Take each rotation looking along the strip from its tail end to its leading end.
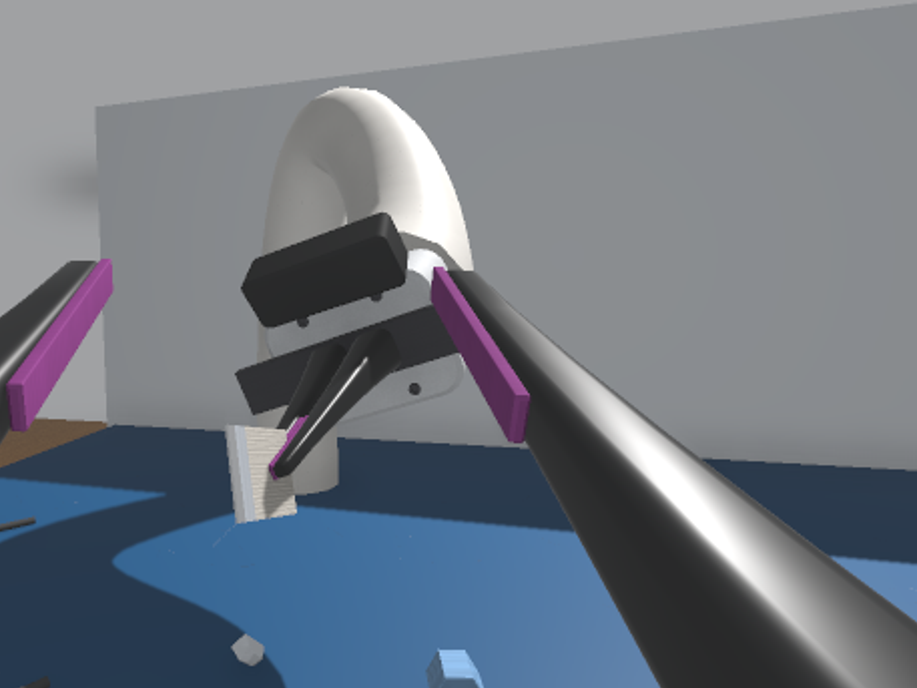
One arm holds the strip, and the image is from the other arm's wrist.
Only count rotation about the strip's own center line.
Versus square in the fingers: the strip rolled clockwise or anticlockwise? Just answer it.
Anticlockwise
